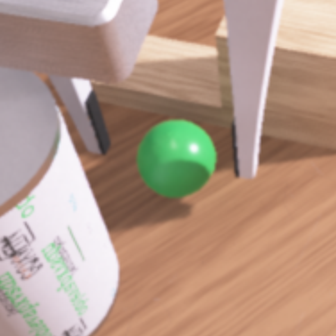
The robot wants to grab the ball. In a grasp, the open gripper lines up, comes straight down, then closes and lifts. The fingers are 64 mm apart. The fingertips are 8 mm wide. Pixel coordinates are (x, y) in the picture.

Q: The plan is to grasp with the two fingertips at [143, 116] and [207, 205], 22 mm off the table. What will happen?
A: It's held firmly, and lifts cleanly.
